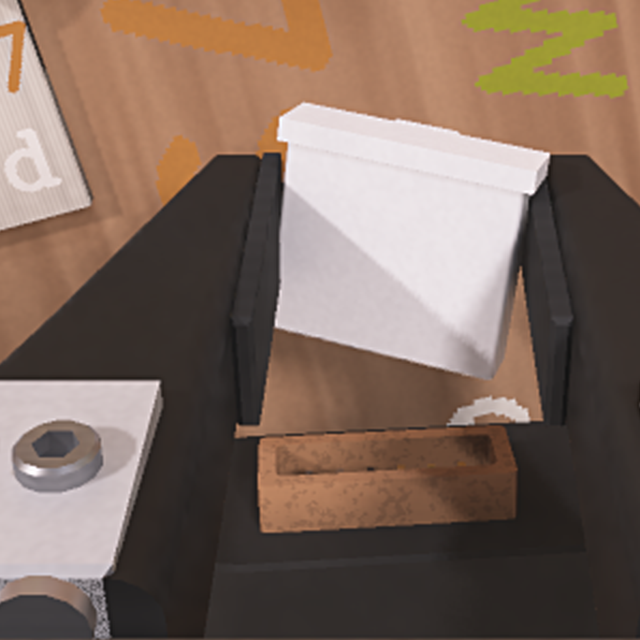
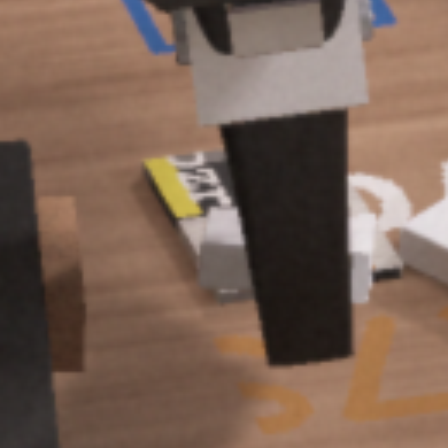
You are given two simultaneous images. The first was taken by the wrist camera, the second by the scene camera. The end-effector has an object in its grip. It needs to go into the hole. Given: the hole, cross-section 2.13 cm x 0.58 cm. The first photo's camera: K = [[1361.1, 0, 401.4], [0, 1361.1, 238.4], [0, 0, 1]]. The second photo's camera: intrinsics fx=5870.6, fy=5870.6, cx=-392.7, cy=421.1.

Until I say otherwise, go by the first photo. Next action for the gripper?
Swing the object's back end 8.4° left, pivoting on its leading end. Turn it 20.8° counterclockwise, as seen from its back end. Shift the object 4.9 mm away from the camera. Then guide it straight in.
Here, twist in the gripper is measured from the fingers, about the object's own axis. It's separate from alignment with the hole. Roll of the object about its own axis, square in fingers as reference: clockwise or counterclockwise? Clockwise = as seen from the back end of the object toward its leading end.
Clockwise
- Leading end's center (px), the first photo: (386, 343)
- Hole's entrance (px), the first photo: (385, 454)
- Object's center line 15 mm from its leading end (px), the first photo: (408, 187)
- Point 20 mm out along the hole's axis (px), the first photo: (381, 265)
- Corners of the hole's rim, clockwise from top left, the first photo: (276, 445), (489, 434), (498, 464), (275, 476)
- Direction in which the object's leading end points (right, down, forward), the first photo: [-0.13, 0.93, 0.35]
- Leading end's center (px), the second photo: (203, 246)
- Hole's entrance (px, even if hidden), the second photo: (78, 283)
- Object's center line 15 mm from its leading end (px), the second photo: (331, 255)
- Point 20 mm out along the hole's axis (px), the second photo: (248, 281)
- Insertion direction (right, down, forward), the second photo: [-1.00, 0.01, 0.02]
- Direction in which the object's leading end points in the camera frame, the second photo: [-0.99, -0.07, 0.14]
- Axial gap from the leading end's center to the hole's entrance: 14.5 mm
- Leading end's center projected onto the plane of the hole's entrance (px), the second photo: (79, 248)
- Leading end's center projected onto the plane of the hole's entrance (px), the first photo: (389, 481)
